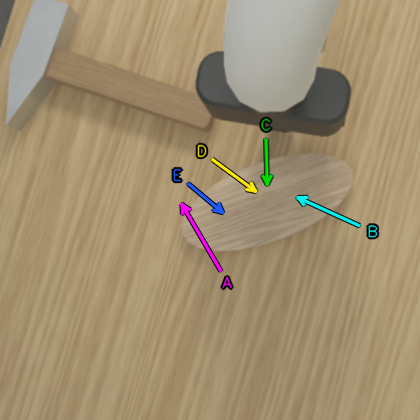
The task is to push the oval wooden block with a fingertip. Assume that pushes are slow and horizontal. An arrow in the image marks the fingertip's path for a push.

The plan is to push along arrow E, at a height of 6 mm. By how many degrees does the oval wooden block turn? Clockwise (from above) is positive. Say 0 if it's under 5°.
-17
